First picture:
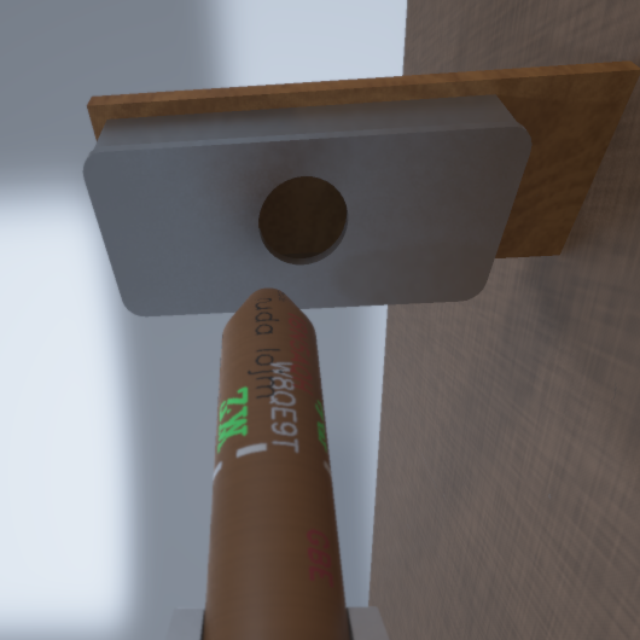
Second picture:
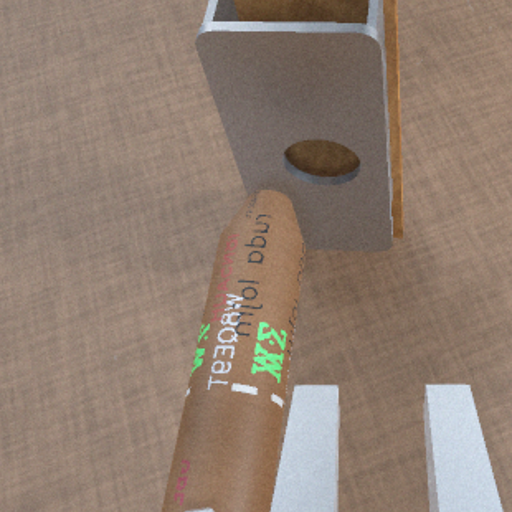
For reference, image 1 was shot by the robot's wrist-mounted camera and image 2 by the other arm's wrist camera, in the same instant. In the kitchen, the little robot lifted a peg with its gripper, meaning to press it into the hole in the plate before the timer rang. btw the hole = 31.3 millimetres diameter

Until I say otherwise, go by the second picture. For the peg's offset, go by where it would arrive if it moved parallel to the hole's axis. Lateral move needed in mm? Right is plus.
17 mm
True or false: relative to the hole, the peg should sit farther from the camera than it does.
True
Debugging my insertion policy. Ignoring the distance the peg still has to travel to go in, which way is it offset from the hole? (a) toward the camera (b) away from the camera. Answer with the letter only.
a
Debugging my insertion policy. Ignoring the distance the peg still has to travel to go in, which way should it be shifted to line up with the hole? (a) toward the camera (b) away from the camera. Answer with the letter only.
b
